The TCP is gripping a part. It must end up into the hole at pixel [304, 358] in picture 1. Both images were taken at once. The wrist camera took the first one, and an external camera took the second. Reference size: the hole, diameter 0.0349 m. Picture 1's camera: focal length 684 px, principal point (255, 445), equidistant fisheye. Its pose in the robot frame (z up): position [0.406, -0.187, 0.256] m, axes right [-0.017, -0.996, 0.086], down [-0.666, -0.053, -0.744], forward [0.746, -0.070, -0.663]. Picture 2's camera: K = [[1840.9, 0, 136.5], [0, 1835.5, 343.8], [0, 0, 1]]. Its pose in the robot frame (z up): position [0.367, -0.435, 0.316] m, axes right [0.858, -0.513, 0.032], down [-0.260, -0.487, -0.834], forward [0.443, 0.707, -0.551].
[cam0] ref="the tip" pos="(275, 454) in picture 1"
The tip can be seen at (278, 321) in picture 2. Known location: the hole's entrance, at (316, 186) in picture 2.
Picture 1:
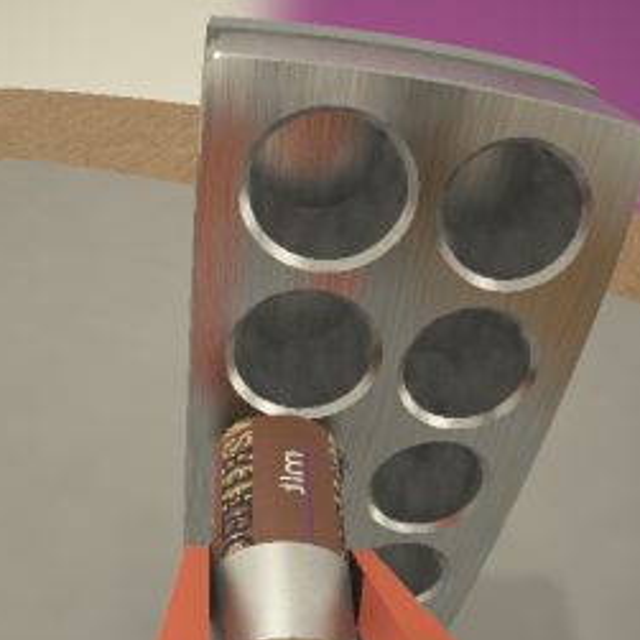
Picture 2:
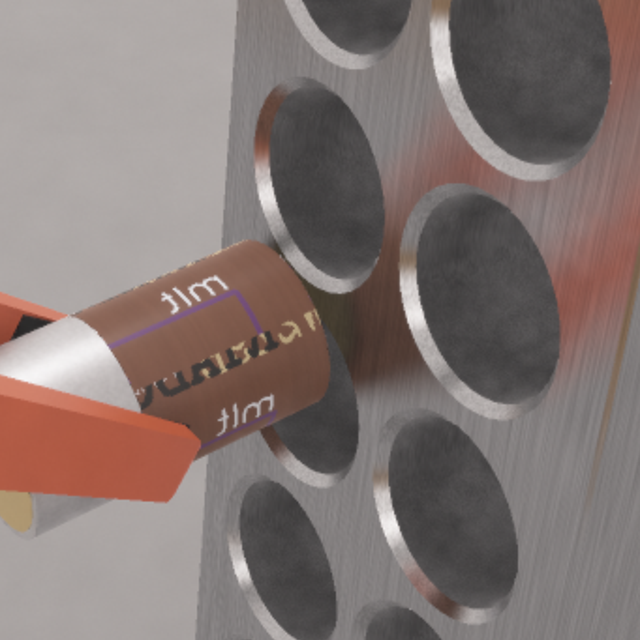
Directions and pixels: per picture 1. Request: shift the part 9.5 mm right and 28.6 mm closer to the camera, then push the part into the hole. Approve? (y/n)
No. Tilt the part's back end 8° closer to the camera, pivoting on its tip. Then make that move, and guide it straight in.
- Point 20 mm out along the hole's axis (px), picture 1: (311, 409)
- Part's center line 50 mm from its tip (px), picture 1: (282, 623)
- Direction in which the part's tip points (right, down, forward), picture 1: [-0.01, -0.77, 0.64]
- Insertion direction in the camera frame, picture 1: [-0.02, -0.67, 0.75]
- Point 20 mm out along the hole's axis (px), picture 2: (220, 212)
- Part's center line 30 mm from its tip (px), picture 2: (141, 384)
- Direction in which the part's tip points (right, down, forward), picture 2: [0.85, -0.38, 0.37]
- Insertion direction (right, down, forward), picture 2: [0.86, -0.26, 0.44]
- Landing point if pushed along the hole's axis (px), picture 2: (289, 318)
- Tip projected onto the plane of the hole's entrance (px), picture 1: (275, 448)
